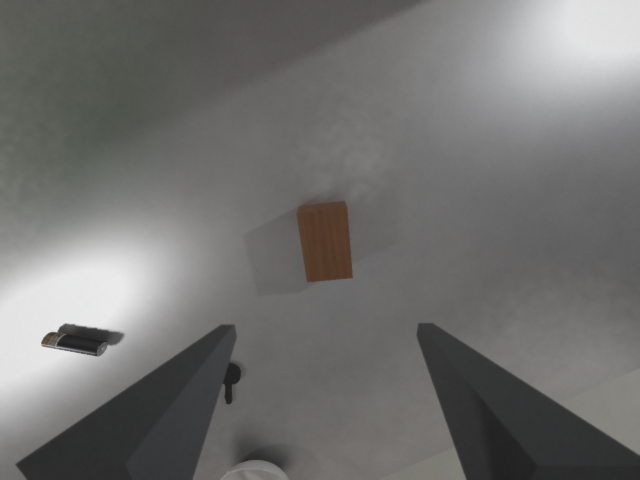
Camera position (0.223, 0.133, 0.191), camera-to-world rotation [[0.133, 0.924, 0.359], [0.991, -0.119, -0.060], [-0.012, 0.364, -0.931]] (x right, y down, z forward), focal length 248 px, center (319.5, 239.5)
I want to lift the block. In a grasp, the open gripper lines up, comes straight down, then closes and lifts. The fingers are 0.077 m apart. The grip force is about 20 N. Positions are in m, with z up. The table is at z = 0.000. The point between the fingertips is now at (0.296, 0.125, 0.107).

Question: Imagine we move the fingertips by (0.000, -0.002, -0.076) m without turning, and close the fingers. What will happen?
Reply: The fingers miss it, and close on air.

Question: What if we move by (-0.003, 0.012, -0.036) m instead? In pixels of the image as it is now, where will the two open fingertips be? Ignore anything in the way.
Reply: (276, 278) and (415, 276)

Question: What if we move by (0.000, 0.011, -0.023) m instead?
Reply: (272, 296) and (424, 295)

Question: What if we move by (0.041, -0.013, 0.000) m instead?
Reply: (232, 399) and (390, 399)

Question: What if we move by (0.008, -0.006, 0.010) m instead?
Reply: (219, 363) and (411, 362)

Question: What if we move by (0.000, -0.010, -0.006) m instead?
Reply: (219, 322) and (390, 321)

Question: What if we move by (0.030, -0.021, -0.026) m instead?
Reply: (229, 344) and (363, 343)

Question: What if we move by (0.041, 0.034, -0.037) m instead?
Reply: (325, 336) and (451, 335)
